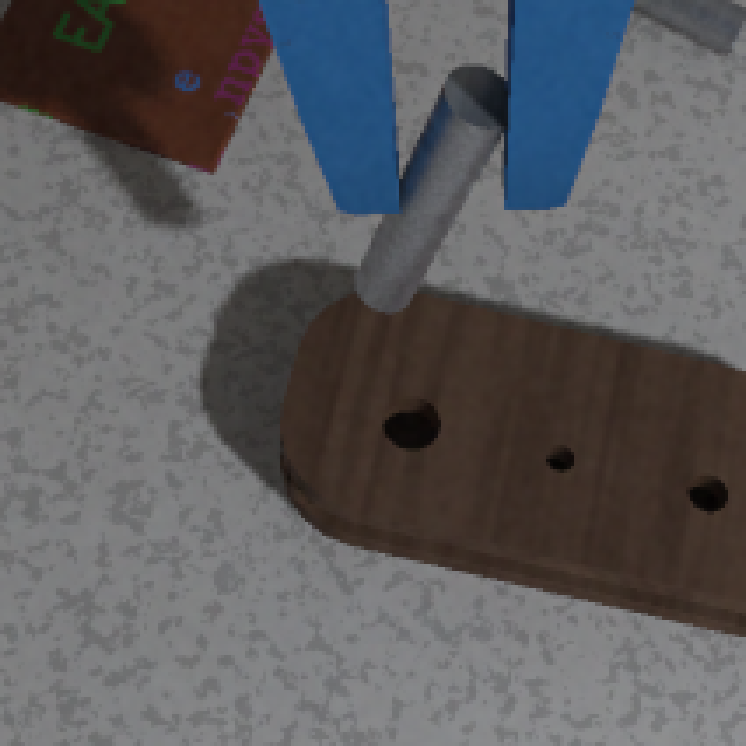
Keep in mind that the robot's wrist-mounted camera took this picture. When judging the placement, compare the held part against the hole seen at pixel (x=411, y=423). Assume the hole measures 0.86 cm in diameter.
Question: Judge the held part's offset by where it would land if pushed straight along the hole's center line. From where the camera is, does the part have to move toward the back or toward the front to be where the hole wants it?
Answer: front
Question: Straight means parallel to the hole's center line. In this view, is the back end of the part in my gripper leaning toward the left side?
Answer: No
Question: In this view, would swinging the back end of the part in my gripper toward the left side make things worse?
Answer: No
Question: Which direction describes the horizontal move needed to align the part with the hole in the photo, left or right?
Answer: Right
